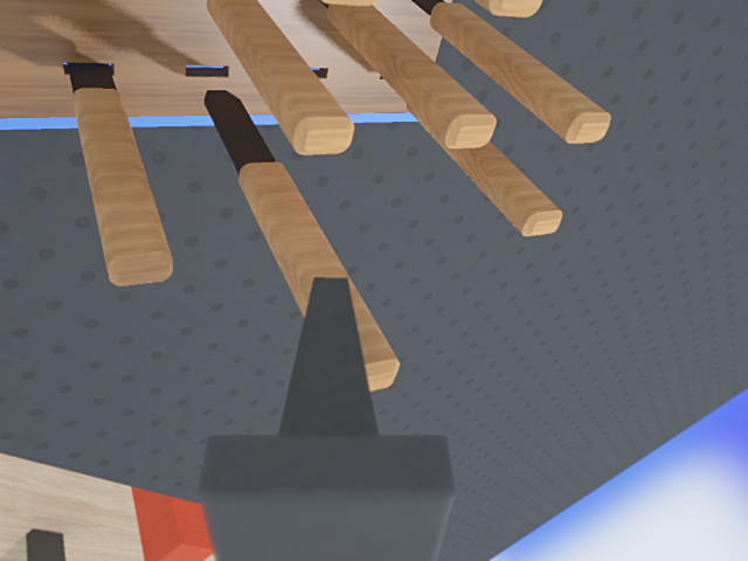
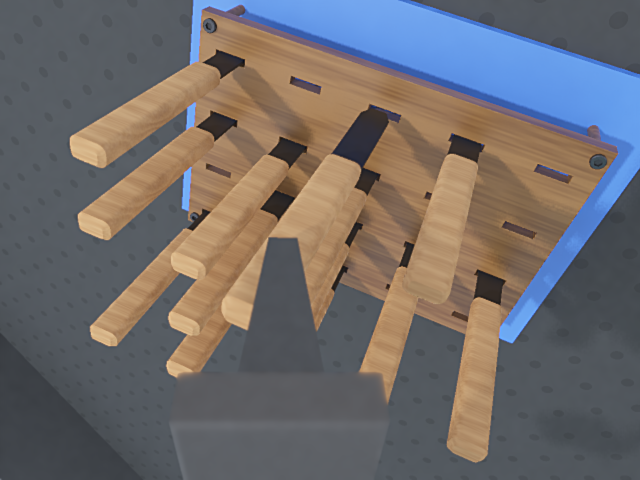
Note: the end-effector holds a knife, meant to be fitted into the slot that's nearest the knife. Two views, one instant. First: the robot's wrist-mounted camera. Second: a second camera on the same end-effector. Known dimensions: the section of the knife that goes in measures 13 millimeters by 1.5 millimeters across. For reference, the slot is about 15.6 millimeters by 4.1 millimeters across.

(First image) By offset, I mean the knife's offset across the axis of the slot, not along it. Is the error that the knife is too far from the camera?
Yes

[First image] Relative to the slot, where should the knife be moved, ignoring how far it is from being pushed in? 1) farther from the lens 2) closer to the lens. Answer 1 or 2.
2

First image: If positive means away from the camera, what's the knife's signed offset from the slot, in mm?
+4 mm

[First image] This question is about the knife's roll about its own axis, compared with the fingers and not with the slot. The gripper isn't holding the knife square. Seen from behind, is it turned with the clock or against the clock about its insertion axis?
It's turned with the clock.

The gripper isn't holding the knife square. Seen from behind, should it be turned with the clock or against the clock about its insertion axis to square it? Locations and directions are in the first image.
It should be turned against the clock.

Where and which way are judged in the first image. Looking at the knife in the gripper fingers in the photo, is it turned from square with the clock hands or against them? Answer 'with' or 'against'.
with
